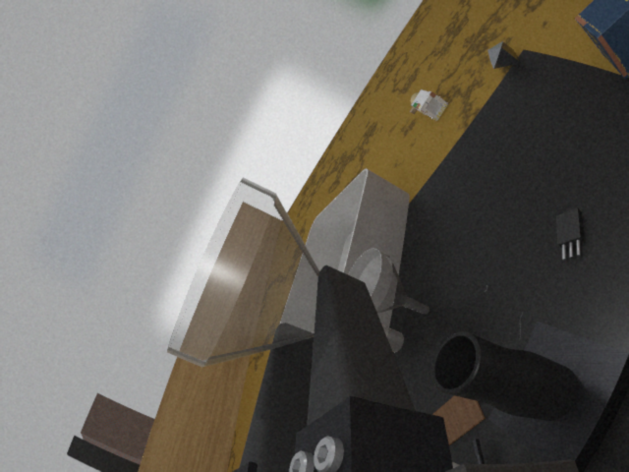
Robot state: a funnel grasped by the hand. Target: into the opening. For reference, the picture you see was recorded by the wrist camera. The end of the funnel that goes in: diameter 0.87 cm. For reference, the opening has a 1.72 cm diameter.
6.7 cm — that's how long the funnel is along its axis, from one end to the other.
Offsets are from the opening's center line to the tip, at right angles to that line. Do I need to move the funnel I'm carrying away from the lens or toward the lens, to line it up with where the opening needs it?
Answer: I need to move it toward the lens.

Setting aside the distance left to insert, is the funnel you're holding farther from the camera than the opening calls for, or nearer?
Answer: Farther
